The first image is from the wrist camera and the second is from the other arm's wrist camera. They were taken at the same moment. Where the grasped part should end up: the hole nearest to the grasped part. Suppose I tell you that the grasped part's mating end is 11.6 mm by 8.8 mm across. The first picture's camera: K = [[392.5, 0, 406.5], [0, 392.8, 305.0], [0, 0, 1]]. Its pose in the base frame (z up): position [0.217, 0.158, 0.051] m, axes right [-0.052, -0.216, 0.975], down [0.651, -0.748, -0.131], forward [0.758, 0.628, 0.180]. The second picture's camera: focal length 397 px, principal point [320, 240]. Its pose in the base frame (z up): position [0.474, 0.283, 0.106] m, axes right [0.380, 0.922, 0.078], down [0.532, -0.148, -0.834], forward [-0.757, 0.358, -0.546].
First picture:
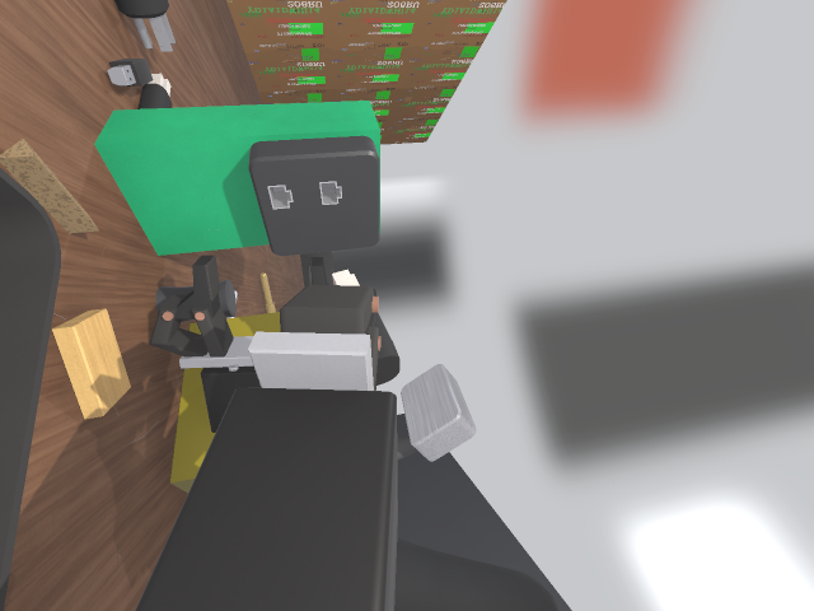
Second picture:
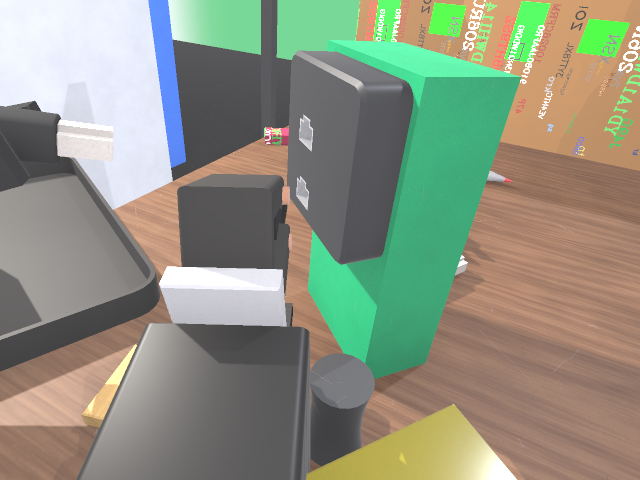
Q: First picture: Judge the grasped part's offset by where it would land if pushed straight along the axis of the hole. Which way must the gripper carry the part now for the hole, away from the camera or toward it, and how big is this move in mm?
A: Away from the camera, 2.5 mm.
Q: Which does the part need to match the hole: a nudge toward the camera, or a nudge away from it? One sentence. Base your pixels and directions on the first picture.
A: It needs a nudge away from the camera.
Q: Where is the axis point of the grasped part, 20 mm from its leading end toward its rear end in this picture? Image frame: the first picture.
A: [357, 316]
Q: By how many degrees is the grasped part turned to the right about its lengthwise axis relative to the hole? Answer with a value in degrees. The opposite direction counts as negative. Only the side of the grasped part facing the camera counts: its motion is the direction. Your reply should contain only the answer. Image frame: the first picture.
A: -1
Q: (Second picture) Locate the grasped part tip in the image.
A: [113, 145]
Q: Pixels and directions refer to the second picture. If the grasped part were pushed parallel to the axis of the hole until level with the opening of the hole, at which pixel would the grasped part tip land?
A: [303, 134]
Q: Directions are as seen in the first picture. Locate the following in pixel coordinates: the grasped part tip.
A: [341, 281]
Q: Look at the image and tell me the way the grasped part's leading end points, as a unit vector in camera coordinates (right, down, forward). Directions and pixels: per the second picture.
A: [0.89, 0.02, 0.46]
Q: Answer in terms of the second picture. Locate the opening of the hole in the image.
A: [305, 134]
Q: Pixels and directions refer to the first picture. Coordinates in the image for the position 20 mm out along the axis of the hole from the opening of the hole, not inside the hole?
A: [333, 216]
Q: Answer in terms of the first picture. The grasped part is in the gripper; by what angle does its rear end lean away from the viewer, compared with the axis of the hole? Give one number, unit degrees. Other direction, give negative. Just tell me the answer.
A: 0
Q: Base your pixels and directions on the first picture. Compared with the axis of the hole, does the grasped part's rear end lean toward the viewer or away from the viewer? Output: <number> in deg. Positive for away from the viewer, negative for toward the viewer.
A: 0
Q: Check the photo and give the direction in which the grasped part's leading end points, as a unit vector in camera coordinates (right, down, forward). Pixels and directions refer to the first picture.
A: [-0.41, -0.70, 0.58]
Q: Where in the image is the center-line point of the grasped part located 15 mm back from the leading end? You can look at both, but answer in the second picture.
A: [59, 139]
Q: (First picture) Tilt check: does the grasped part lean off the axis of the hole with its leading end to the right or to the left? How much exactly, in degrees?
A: 11° left
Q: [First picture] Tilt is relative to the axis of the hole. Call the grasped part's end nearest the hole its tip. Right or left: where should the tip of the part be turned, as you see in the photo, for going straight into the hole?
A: right
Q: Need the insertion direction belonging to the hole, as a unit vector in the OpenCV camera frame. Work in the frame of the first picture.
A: [-0.22, -0.75, 0.63]
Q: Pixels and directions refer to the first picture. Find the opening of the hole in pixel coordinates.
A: [329, 193]
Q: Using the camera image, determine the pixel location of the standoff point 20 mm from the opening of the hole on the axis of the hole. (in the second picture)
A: [254, 137]
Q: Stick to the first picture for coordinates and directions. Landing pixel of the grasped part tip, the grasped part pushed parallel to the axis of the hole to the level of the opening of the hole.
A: [326, 189]
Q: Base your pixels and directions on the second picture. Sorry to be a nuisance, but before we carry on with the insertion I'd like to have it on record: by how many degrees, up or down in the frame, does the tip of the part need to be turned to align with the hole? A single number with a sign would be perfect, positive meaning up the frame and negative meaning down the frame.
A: +11°
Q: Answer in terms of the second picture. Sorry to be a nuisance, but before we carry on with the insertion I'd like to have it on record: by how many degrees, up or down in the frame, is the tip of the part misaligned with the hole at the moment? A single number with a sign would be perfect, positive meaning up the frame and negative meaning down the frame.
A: -11°
